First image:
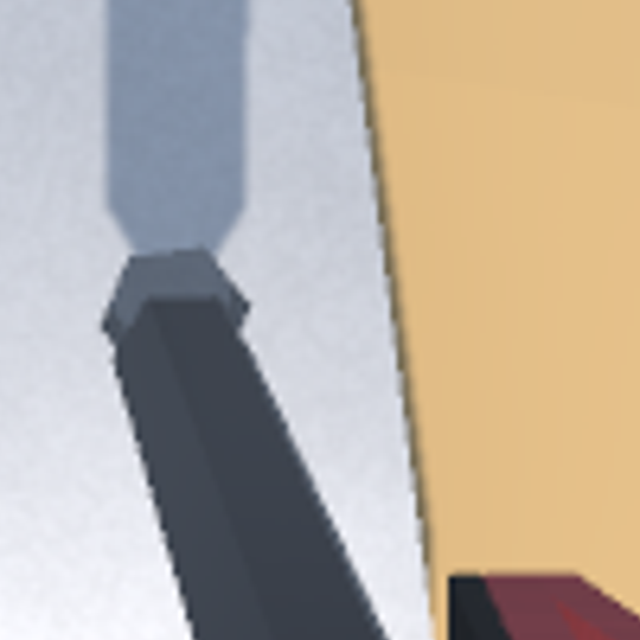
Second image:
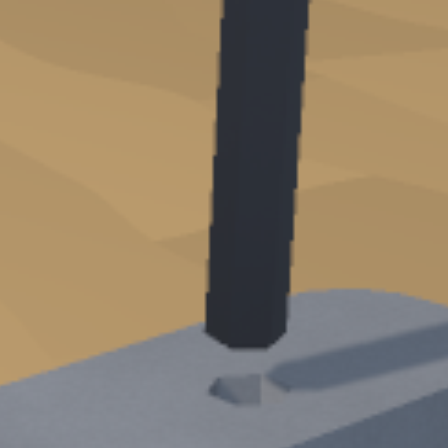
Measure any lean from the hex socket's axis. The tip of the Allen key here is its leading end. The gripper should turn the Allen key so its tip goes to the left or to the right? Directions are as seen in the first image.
So the tip goes to the right.
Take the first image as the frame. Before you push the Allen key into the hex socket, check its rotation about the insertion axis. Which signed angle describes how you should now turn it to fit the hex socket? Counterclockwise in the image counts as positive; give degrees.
+8°
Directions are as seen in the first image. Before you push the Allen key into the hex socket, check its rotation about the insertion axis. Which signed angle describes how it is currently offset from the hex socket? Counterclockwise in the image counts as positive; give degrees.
-8°
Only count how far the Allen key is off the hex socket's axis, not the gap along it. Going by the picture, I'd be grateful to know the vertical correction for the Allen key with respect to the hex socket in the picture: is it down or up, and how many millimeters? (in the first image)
Up, 0.9 mm
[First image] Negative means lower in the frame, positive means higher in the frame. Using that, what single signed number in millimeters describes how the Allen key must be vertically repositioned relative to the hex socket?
+0.9 mm
